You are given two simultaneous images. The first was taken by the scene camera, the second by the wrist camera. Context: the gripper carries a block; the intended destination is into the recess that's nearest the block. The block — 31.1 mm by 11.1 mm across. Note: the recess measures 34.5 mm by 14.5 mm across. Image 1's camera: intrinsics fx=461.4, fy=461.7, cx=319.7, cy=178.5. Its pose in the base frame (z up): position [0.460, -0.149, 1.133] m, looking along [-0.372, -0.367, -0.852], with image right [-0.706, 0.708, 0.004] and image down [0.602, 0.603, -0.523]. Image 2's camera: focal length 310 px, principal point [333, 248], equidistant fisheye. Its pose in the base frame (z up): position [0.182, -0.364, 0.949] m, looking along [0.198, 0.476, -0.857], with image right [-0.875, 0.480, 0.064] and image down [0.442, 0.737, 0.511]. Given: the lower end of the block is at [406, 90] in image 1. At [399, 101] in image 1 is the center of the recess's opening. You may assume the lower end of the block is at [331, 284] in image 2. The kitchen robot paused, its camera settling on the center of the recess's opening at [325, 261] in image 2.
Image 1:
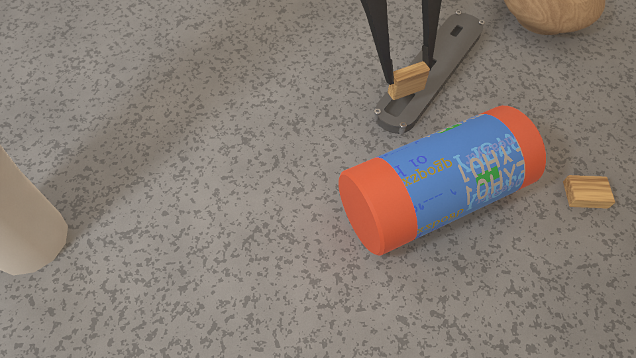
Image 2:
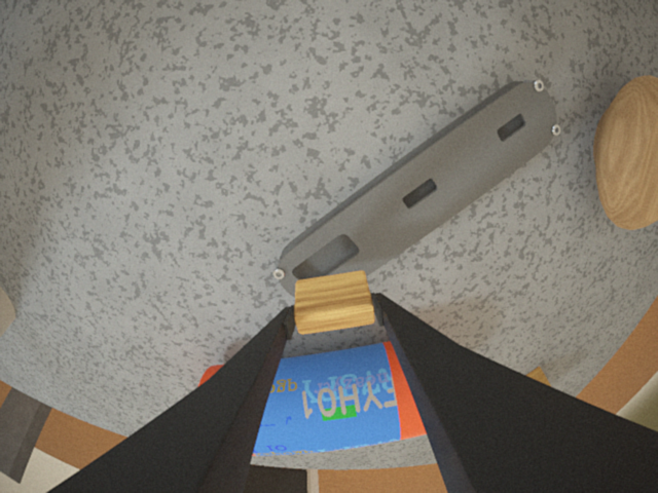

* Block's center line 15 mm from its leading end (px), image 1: [409, 77]
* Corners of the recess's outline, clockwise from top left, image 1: [402, 86], [416, 93], [397, 118], [382, 110]
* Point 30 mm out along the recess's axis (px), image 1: [405, 77]
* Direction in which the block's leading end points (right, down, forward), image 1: [0.00, 0.52, 0.85]
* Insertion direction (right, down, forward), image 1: [0.00, 0.52, 0.85]
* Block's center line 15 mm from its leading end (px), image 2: [333, 307]
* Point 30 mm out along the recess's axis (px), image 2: [328, 302]
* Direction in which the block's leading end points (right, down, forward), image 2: [-0.06, -0.51, 0.86]
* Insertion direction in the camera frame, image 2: [-0.06, -0.51, 0.86]
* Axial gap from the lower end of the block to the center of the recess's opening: 16.0 mm
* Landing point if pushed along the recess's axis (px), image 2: [329, 265]
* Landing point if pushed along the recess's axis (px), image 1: [403, 102]
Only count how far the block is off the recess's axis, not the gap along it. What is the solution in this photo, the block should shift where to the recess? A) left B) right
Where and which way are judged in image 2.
A
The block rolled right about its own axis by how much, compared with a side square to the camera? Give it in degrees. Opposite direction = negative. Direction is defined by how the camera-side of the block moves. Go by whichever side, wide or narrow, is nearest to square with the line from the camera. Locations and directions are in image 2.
-4
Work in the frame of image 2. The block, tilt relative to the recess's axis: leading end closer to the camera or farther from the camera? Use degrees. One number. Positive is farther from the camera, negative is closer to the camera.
0
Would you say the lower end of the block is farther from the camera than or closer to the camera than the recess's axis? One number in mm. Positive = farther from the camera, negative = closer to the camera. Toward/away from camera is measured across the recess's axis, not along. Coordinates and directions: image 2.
2.2
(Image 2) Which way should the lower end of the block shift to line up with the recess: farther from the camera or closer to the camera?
Closer
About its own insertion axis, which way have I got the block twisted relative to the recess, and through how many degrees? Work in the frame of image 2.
Clockwise, through 30 degrees.
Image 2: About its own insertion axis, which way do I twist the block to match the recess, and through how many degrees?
Counterclockwise, through 30 degrees.
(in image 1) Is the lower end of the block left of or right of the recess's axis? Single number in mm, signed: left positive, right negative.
-3.0
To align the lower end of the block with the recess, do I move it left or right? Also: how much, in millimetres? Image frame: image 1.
3.0 mm left
